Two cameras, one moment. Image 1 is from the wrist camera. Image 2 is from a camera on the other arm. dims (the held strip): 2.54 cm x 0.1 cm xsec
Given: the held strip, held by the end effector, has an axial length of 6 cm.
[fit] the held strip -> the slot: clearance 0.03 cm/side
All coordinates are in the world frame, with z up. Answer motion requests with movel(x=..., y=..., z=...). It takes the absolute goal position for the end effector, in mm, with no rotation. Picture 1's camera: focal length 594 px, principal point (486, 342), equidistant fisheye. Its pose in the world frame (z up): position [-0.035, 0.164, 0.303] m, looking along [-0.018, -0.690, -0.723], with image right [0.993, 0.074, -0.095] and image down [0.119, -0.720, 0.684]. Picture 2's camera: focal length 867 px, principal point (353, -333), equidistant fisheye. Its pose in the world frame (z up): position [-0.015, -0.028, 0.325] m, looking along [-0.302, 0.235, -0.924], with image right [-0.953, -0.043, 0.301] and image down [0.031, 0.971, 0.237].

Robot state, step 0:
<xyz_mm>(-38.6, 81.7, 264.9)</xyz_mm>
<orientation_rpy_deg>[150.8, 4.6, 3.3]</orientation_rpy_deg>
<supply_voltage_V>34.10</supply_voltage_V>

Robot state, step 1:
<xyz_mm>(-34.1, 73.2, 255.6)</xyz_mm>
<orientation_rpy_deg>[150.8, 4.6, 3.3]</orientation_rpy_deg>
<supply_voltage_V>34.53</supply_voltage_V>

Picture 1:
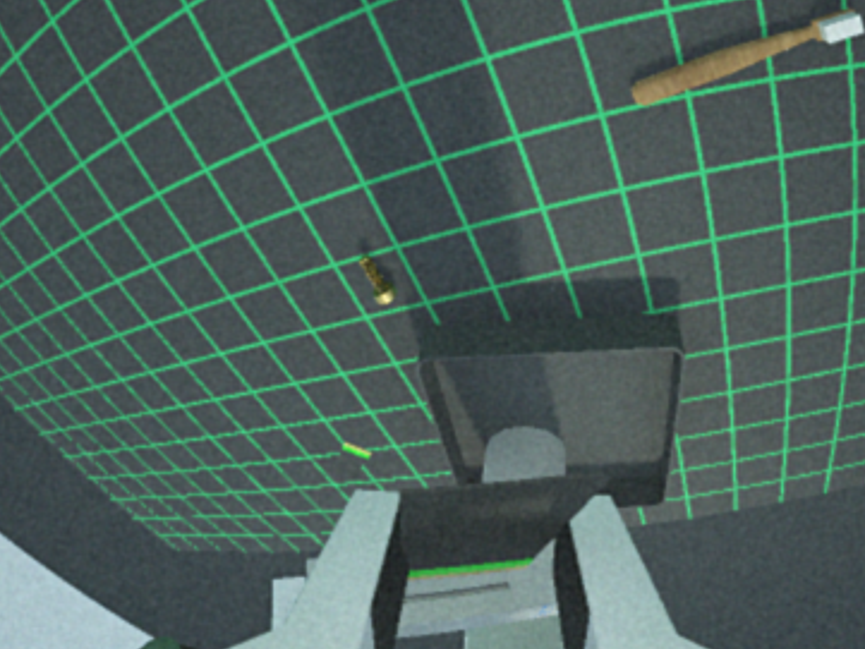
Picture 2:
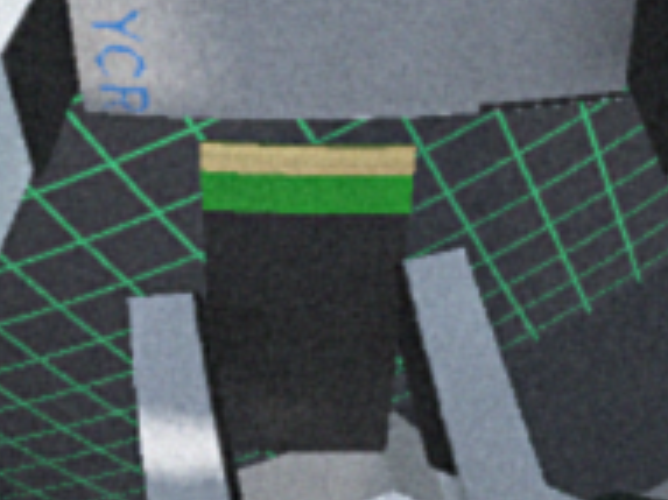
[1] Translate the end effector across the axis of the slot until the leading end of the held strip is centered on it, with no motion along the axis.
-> movel(x=-36.6, y=72.8, z=258.1)
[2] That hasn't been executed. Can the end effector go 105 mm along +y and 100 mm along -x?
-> movel(x=-134.1, y=178.2, z=255.6)
